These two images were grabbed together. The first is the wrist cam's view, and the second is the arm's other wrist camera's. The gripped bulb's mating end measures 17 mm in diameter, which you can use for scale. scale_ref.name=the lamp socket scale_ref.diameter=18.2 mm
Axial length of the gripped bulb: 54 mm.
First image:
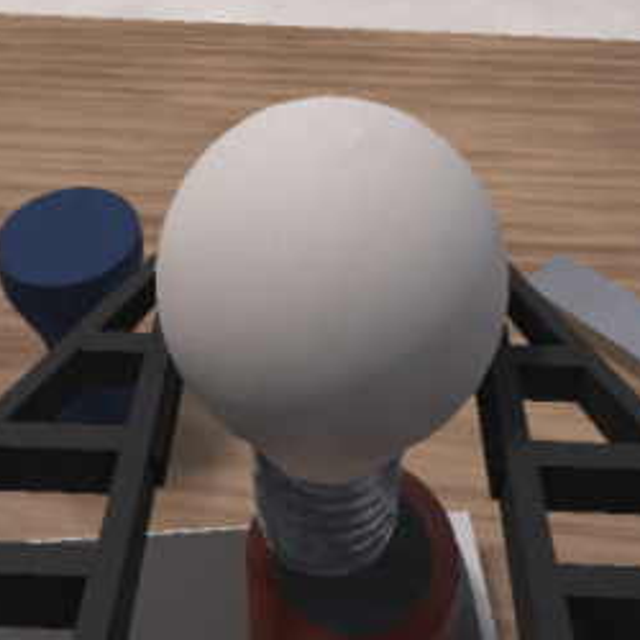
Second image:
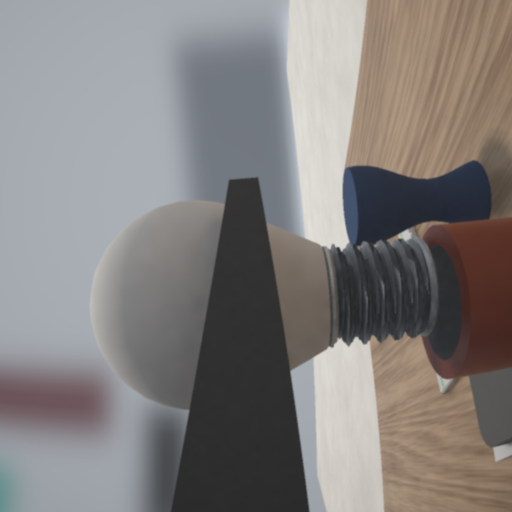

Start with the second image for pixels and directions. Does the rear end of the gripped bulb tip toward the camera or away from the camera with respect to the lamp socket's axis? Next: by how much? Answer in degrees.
0°
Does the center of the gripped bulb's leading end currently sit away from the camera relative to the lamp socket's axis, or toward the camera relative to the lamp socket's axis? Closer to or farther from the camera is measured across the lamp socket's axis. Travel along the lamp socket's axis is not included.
away
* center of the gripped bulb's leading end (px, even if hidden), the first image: [326, 507]
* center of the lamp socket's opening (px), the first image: [352, 550]
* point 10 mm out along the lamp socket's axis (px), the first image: [354, 495]
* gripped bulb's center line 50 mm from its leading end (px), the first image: [333, 169]
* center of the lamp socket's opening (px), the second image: [439, 302]
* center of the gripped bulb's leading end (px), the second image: [423, 286]
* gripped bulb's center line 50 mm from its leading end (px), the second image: [122, 308]
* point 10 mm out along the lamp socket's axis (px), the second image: [378, 309]
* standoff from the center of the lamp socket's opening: 1.0 mm
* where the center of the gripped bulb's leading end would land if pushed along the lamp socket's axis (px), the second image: [428, 285]
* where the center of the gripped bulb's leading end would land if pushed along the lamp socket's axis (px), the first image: [326, 513]
